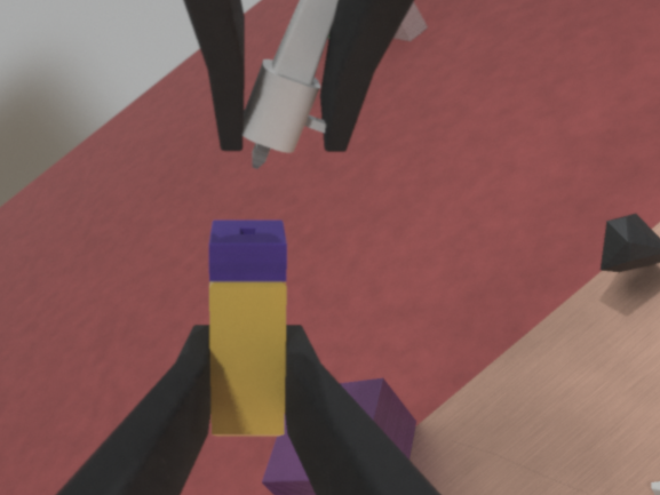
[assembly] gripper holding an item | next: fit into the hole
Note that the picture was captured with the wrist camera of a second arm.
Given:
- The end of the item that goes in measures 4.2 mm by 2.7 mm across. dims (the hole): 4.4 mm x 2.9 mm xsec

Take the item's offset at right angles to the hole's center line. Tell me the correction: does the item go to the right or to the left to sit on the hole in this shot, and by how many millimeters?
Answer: To the left, 1 millimeter
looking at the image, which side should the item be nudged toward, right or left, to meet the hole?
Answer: left
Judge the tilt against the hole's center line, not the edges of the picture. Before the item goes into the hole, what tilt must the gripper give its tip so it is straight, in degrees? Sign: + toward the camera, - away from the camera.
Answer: +8°
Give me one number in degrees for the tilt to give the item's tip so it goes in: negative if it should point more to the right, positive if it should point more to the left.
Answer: -20°
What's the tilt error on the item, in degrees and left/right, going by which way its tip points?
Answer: 20° left
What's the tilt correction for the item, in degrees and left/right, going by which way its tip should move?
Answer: 20° right
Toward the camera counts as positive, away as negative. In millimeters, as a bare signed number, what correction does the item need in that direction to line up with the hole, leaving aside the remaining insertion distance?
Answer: 3
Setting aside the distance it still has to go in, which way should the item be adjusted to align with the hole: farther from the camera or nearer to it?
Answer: Nearer
